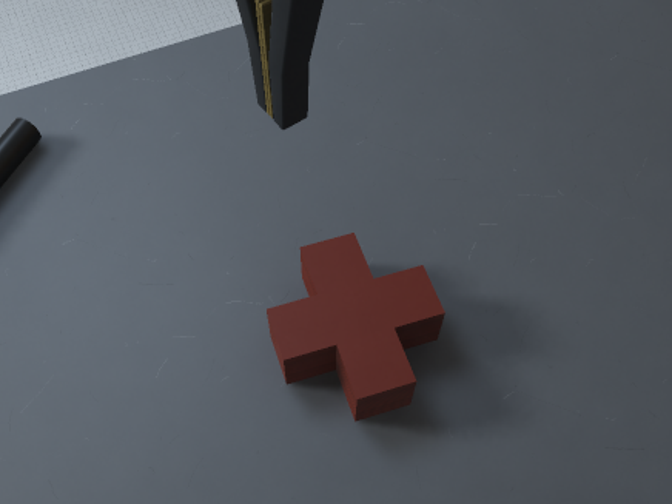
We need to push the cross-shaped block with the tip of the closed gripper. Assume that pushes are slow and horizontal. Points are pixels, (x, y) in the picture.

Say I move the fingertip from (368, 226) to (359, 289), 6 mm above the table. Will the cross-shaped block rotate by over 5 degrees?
Yes
